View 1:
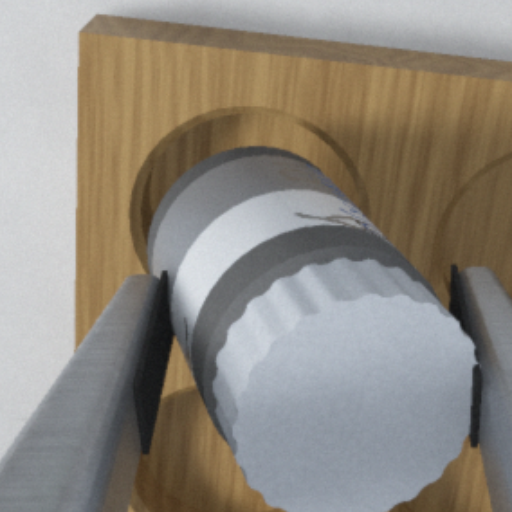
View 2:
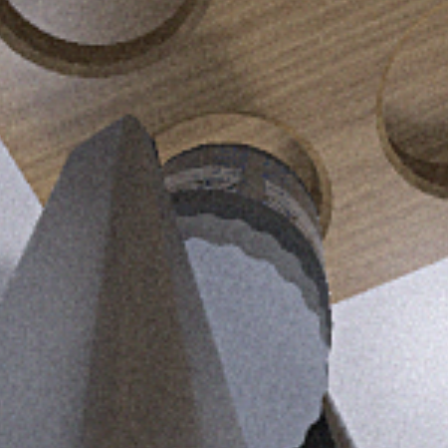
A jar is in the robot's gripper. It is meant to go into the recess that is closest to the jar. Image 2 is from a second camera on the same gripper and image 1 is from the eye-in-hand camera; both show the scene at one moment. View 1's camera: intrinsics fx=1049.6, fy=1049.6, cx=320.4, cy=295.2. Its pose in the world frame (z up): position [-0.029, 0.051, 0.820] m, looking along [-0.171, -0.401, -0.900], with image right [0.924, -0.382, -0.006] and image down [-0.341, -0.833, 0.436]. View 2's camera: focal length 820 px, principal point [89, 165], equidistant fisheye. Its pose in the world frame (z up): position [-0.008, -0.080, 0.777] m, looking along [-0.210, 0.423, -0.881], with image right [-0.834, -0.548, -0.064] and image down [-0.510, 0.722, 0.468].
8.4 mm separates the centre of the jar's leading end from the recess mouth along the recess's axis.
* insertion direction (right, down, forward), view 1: [0.01, -0.44, 0.90]
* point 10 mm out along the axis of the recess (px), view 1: [246, 244]
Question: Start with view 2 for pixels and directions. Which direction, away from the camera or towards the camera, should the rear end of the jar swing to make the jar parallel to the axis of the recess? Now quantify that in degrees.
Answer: away, 17°
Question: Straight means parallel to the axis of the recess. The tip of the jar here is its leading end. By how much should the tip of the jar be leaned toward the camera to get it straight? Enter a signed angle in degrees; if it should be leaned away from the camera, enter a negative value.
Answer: 17°
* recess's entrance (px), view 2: [222, 212]
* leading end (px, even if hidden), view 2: [225, 234]
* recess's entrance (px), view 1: [250, 224]
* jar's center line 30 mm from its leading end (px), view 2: [212, 285]
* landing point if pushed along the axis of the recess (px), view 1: [250, 224]
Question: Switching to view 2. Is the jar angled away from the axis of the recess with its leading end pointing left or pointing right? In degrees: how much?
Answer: right, 6°
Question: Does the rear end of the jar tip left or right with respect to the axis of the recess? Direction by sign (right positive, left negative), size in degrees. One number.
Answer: -6
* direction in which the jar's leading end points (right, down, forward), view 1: [-0.31, -0.42, 0.85]
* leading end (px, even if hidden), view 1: [247, 240]
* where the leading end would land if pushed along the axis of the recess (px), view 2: [222, 212]
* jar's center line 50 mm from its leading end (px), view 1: [330, 366]
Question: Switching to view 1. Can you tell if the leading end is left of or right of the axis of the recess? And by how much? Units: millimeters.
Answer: left, 0.1 mm
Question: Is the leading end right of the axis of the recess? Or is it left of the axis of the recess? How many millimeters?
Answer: left, 0.1 mm
